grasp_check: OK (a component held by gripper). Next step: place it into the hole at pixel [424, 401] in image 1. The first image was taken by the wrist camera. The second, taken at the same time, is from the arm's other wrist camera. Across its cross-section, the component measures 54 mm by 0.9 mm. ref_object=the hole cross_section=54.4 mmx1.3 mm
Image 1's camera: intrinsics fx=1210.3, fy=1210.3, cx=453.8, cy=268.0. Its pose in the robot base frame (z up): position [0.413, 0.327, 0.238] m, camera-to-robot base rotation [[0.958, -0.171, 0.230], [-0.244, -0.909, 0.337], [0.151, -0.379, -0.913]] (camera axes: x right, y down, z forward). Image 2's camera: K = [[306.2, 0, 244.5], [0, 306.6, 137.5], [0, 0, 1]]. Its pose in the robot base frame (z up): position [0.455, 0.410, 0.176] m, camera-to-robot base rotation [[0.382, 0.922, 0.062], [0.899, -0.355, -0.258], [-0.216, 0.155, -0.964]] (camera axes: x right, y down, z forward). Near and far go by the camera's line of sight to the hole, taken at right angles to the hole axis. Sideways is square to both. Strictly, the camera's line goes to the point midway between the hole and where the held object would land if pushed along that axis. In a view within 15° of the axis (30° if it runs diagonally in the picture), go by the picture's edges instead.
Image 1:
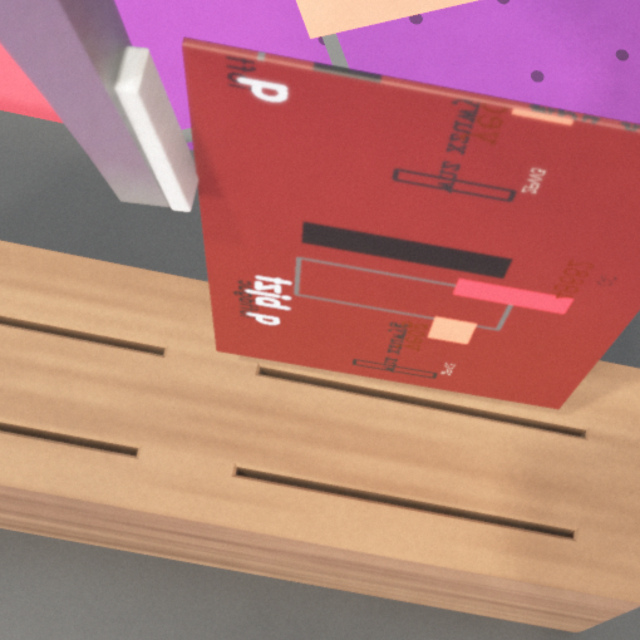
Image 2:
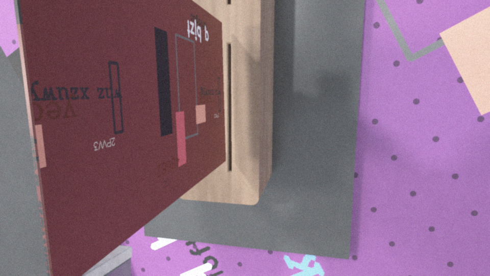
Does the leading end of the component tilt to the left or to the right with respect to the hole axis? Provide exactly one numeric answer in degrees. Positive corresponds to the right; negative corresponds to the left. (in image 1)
0
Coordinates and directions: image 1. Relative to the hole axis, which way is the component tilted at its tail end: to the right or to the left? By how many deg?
0°
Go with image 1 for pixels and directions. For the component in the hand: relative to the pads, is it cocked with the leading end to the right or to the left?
left
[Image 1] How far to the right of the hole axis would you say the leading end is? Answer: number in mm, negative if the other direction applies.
-6.5
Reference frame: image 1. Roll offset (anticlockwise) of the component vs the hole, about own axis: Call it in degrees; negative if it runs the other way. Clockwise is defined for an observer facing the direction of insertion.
1
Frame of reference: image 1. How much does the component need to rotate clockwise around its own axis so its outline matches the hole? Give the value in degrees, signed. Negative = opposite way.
1
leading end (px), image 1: (389, 378)
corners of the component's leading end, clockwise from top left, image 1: (226, 347), (550, 403), (549, 408), (225, 353)
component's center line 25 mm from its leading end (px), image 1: (407, 324)
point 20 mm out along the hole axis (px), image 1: (442, 363)
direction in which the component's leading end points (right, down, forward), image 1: [-0.14, 0.38, 0.91]
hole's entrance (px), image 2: (229, 109)
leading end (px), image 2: (223, 93)
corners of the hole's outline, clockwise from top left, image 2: (227, 46), (230, 45), (231, 169), (228, 168)
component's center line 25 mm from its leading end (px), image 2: (200, 94)
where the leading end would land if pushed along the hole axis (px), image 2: (229, 93)
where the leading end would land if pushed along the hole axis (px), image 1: (384, 394)
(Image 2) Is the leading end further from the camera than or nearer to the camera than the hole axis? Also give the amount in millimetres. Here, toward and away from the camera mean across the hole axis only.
0.8 mm nearer
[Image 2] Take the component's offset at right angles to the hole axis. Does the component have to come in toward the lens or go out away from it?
out
